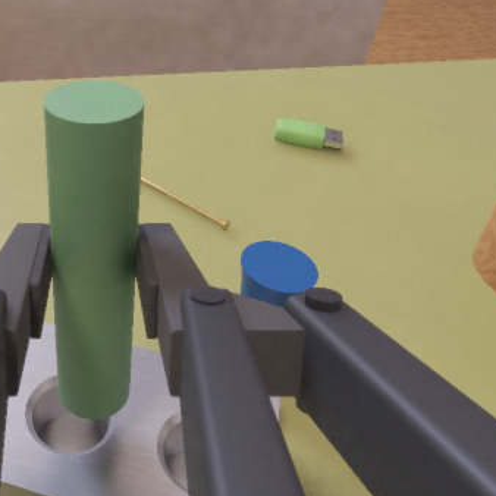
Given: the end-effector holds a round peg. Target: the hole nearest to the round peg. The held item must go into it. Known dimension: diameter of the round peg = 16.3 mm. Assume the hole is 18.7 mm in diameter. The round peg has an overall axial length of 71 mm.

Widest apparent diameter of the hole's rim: 78 px
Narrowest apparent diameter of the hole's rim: 70 px
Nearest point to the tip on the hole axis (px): (73, 382)
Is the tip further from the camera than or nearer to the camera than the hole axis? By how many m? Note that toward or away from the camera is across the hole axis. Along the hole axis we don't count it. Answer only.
0.0009 m nearer
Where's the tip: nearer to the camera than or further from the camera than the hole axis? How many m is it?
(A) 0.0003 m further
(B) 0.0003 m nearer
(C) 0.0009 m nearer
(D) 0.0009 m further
C
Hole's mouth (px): (71, 411)
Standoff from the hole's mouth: 0.0110 m
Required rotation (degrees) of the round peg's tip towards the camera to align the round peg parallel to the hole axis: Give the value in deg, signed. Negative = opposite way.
-1
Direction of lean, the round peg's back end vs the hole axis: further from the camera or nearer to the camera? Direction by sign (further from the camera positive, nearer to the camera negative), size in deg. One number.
1
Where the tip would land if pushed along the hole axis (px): (91, 416)
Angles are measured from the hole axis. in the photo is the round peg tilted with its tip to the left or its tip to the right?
right
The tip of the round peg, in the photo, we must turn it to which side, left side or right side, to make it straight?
left
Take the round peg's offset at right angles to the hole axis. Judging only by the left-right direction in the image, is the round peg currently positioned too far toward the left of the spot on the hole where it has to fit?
No
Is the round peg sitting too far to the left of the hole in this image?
No
